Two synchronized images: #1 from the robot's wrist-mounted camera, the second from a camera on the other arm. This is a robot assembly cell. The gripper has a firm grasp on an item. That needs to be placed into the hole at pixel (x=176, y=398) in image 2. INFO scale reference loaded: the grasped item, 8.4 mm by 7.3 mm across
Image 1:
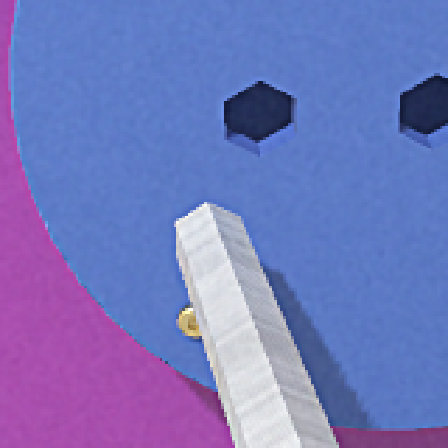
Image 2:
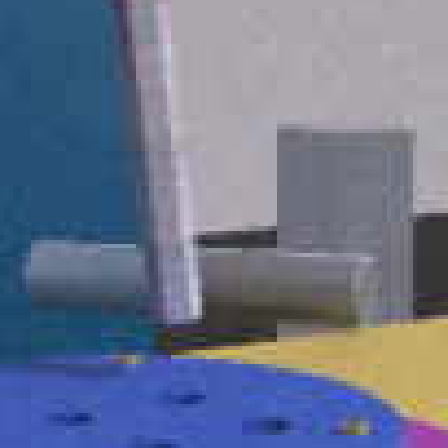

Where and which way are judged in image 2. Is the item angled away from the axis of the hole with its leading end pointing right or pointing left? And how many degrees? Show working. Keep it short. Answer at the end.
Leading end at (177, 317)
50 mm back along its center line: (142, 13)
If it were straight, that would be at (172, 10)
The difference has a component of 30.5 px left
At about 6.29 px/mm, that's 30.5 / 6.29 = 4.8 mm
Its back end leans asin(4.8 / 50) = 6° that way, so its leading end points right
=> Right, 6 degrees
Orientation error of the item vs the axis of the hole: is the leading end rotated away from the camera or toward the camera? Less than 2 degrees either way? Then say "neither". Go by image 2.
Away
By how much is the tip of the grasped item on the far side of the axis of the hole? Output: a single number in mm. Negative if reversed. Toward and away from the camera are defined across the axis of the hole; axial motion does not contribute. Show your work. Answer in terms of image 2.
Image 2: leading end at (177, 317), hole at (176, 398)
Image 1: leading end at (208, 235), hole at (260, 119)
Let g be the gap along the axis, d the offset away from image 2's camera, and s the offset to the right in image 2
s ≈ 0.3 mm
In image 2 it looks 13.2 mm out along the axis: 0.97 g + 0.23 d = 13.2
In image 1 it looks -8.6 mm across the axis (right is positive): -0.72 d - 0.7 s = -8.6
Solving: g = 10.8 mm, d = 11.7 mm
=> +11.7
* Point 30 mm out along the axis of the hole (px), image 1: (287, 240)
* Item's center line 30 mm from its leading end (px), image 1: (263, 387)
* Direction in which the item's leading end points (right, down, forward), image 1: [-0.16, -0.35, 0.92]
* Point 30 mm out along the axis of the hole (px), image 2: (173, 209)
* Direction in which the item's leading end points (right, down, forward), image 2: [0.11, 0.92, 0.37]
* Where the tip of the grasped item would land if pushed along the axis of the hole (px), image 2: (178, 382)
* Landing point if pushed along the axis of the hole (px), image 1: (203, 193)
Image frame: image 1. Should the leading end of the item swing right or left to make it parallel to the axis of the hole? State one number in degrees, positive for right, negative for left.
+7
